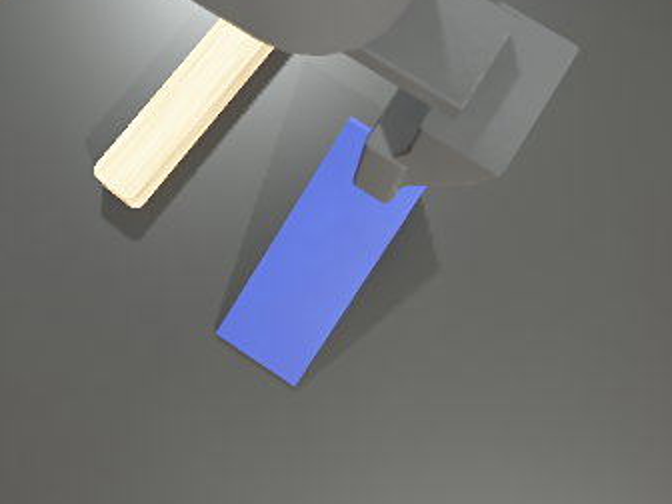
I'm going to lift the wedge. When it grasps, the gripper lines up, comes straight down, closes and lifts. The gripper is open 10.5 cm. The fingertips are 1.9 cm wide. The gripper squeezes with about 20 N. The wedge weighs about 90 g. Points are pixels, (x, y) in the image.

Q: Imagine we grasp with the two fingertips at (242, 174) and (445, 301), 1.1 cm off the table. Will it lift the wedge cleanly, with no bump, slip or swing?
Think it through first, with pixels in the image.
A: Way in: clear.
The fingers overlap it by 2.1 cm from their tips.
Width at the pads: 4.1 cm
Once gripped, the pads press on it head-on.
Weight: about 90 g
Center of mass: (340, 229), 0.1 cm horizontally from the middle of where it's gripped
The pads can hold that.
Answer: Yes.
